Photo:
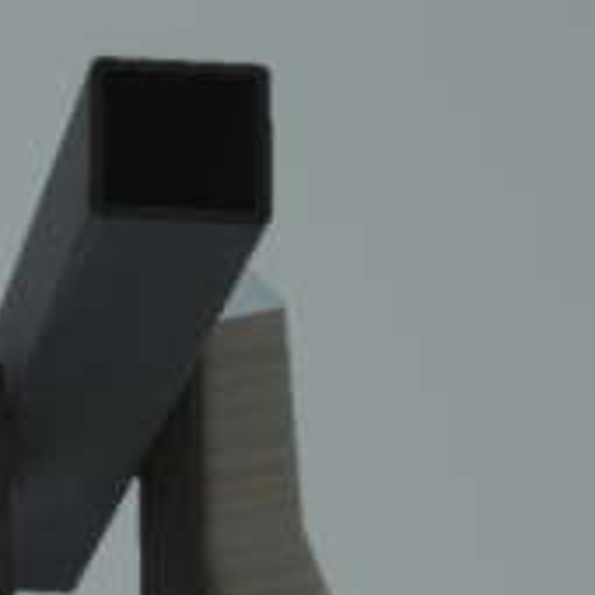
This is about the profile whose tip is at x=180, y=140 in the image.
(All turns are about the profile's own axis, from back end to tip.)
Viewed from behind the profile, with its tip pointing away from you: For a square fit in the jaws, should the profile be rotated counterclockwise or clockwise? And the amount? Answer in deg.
clockwise, 16°
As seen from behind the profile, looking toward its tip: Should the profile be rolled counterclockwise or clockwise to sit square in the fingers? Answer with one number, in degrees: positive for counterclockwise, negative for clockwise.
-16
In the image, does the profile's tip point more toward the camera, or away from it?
toward
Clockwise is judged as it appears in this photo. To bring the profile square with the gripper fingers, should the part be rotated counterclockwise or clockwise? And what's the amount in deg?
counterclockwise, 16°
